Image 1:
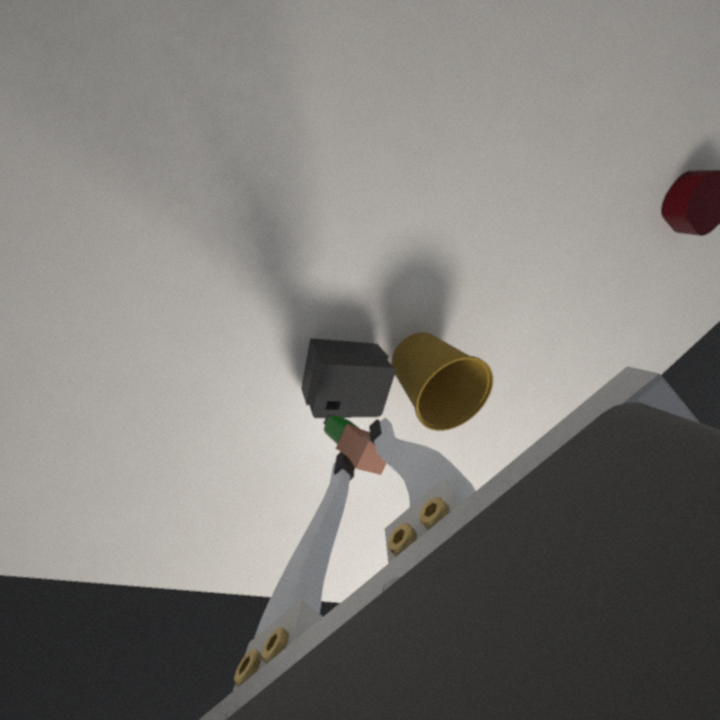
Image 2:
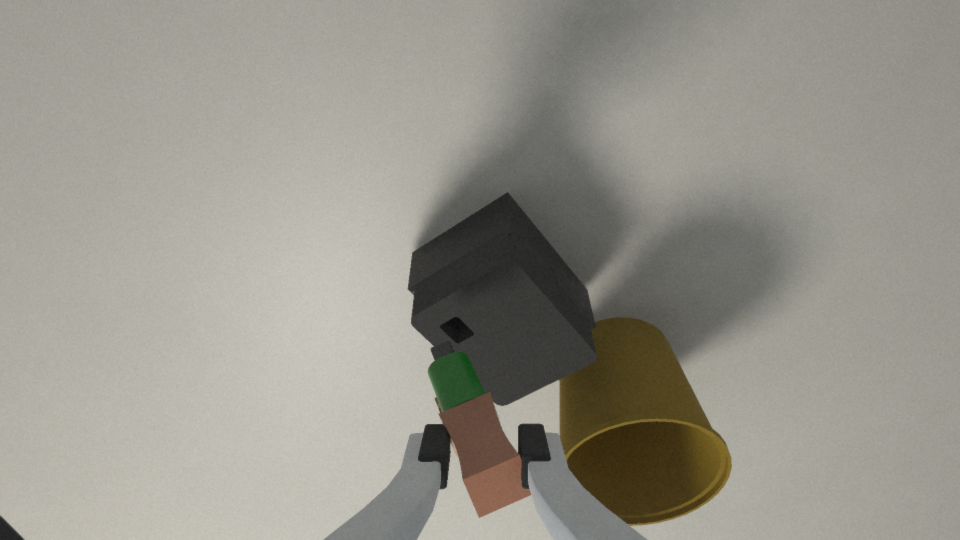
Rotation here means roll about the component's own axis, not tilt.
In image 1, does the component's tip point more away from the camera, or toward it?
away
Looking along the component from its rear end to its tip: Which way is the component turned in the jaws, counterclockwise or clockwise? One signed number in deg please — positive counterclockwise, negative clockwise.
13
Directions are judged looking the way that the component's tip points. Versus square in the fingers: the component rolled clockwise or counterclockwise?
counterclockwise
